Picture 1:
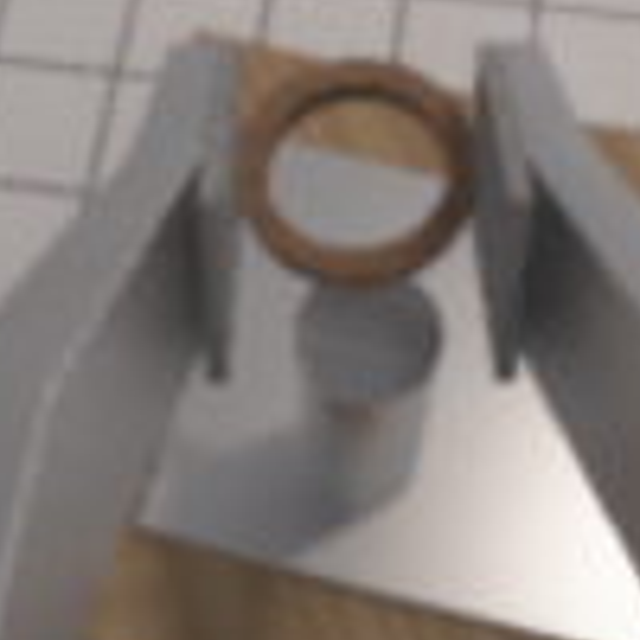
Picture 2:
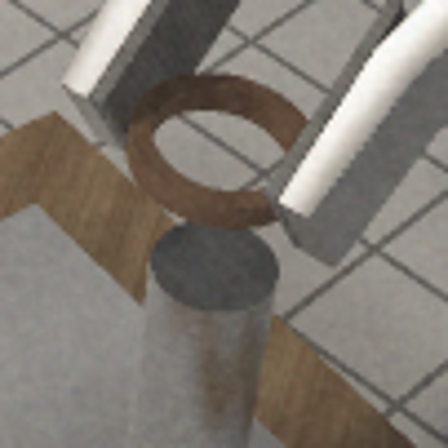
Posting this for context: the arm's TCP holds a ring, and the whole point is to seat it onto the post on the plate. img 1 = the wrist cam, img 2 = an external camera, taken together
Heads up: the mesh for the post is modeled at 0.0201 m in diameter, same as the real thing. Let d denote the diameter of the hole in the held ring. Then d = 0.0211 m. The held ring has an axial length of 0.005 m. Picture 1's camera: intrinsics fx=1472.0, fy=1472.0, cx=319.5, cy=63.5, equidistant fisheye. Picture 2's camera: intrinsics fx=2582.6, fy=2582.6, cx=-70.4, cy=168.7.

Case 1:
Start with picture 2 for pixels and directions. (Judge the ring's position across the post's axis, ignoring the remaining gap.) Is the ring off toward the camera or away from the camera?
toward the camera

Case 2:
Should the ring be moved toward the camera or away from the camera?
away from the camera

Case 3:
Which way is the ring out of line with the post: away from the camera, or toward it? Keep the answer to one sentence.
It is out of line toward the camera.

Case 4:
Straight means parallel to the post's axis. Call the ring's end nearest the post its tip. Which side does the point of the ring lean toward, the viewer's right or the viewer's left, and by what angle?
The viewer's left, 5°

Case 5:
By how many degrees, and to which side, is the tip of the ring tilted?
5° to the left

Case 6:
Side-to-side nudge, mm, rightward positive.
1.7 mm
